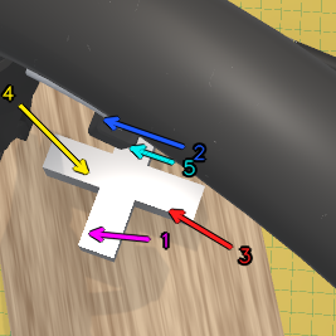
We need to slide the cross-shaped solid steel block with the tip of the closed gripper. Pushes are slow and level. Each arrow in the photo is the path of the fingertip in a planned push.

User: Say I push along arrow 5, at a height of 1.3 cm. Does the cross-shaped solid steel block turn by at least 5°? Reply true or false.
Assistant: true
